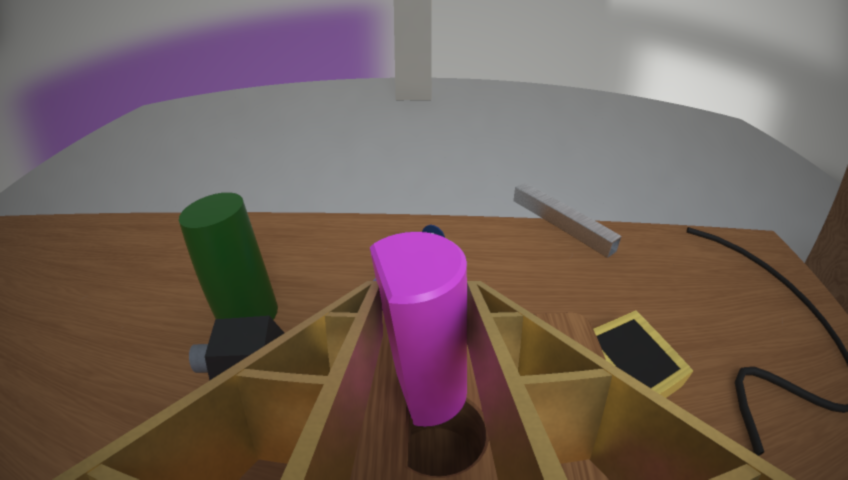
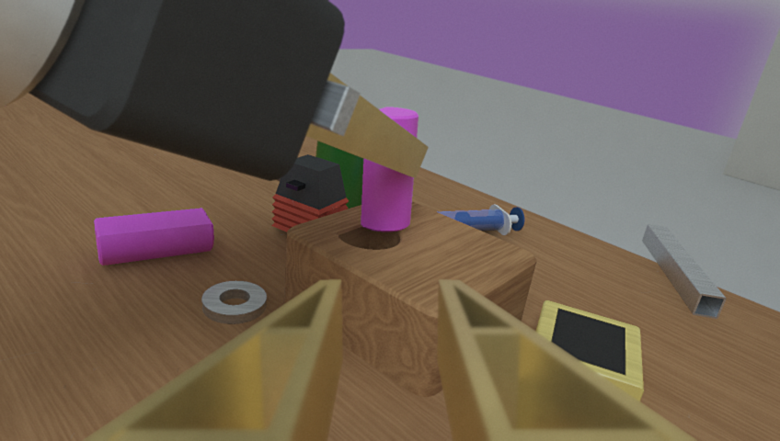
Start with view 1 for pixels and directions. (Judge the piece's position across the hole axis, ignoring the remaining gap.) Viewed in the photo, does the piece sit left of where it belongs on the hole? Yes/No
Yes
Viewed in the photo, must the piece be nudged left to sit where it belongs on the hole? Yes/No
No
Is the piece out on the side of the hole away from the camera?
Yes
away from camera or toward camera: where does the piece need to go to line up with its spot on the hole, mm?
toward camera, 14.7 mm
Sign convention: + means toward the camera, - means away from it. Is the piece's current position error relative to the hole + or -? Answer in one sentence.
The error is -.
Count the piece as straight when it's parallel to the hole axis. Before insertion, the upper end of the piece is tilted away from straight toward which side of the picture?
Left
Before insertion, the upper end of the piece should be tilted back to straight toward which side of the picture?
Right
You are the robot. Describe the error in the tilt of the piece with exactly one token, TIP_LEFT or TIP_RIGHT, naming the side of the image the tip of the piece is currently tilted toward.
TIP_RIGHT
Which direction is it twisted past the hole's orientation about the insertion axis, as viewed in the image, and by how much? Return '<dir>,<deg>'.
counterclockwise,17
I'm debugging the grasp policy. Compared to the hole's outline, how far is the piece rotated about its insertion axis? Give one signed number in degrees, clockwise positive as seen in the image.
-17°
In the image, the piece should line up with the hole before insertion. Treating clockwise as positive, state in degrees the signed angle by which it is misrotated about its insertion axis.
-17°
